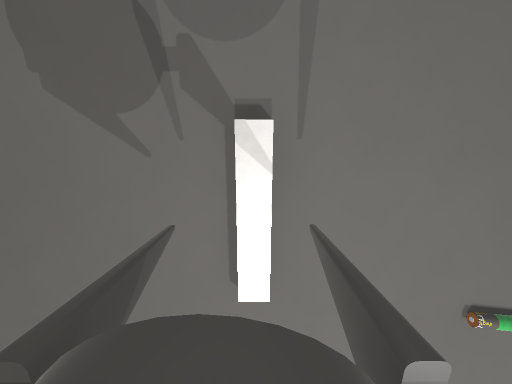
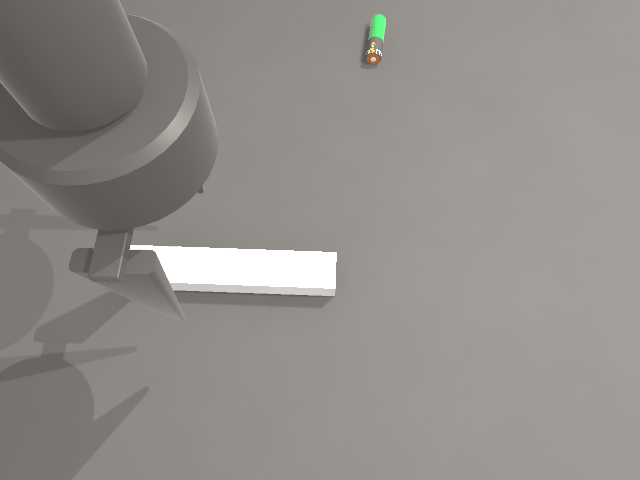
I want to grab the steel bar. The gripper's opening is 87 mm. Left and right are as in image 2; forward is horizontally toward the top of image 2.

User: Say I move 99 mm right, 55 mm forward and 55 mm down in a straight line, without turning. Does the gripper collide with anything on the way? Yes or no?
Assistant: Yes
